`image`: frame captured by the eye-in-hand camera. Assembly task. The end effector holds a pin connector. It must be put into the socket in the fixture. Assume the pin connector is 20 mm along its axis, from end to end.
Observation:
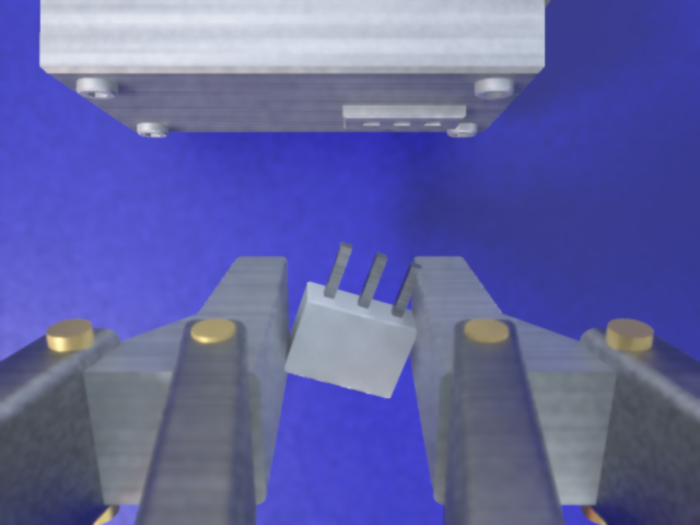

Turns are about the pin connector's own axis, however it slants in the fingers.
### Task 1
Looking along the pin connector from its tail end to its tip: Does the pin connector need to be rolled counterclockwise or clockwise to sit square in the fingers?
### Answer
counterclockwise
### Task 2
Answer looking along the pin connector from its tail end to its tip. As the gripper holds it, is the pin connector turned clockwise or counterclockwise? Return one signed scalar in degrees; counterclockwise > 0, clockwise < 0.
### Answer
-2
